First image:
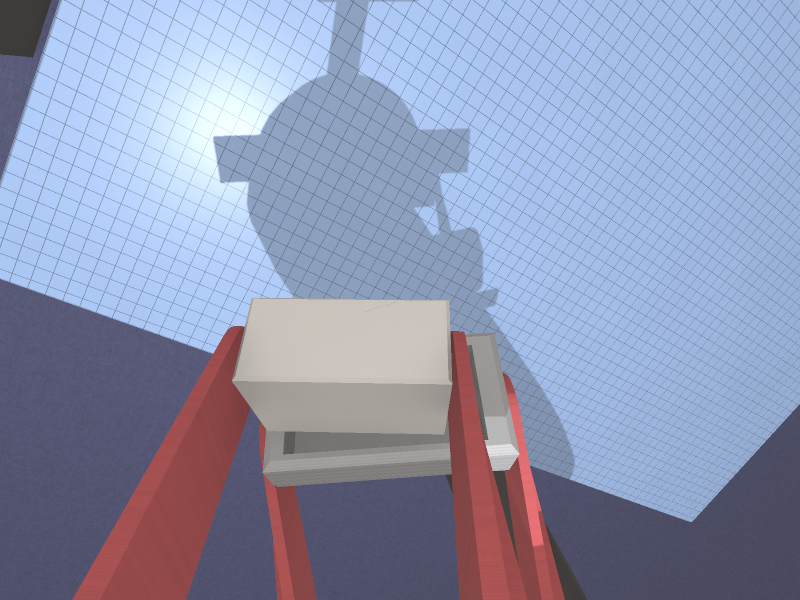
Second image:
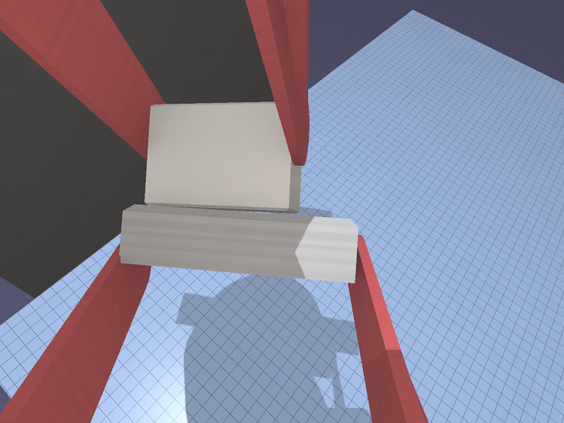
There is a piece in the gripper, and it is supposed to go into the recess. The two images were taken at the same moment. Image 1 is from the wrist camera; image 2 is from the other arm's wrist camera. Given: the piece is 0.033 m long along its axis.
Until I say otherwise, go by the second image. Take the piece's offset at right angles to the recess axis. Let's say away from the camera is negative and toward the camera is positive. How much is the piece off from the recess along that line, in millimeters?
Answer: -1.9 mm

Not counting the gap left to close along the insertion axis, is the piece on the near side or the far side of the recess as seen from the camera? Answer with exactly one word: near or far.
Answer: far

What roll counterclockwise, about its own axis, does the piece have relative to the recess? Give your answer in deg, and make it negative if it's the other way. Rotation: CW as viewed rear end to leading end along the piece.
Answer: -5.6

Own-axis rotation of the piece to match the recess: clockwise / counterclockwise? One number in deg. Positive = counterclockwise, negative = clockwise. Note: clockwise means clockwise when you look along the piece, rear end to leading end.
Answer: 5.6

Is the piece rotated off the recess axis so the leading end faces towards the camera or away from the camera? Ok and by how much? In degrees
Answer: towards, 0.4°

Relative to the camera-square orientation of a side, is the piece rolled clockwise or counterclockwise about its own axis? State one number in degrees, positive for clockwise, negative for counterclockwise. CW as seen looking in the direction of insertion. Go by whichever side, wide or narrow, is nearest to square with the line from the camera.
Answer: 20.7
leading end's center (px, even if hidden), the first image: (358, 395)
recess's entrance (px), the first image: (383, 396)
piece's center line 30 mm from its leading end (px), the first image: (346, 342)
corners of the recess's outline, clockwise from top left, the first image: (289, 356), (471, 345), (488, 439), (283, 454)
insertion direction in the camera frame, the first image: [0.00, 0.56, 0.83]
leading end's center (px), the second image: (225, 209)
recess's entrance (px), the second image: (245, 212)
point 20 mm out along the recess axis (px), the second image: (250, 153)
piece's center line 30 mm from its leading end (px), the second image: (230, 121)
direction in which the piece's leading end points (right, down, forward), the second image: [-0.05, 1.00, -0.03]
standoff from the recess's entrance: 0.6 mm
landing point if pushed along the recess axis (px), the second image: (225, 211)
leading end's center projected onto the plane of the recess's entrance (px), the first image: (358, 396)

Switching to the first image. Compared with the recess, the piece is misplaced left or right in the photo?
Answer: Left

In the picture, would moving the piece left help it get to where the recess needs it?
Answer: No
